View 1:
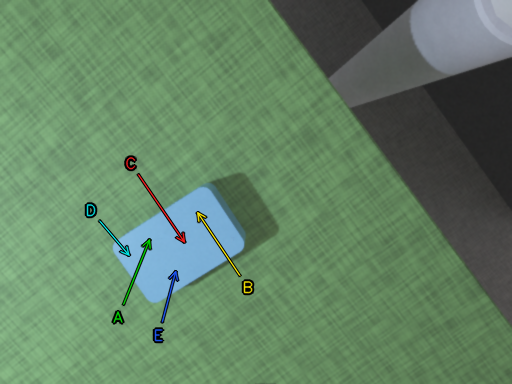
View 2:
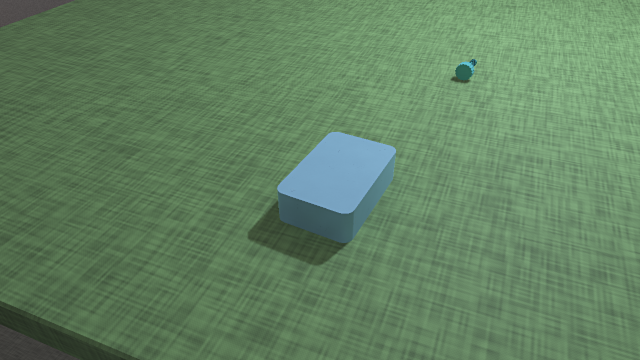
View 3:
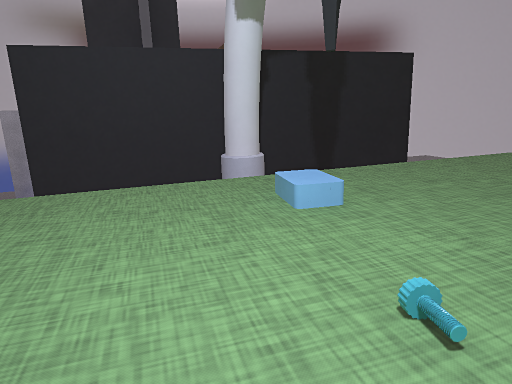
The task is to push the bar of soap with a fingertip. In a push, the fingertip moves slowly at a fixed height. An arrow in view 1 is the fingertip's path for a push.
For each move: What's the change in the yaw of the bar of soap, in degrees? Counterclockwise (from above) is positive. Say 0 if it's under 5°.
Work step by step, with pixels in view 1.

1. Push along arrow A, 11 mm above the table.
Center of mass: [181, 241]
Path: [123, 304] to [149, 239]
Looking along the push, its line passes 25 mm left of the center of mass.
Pushing on the left turns it clockwise.
Answer: -22
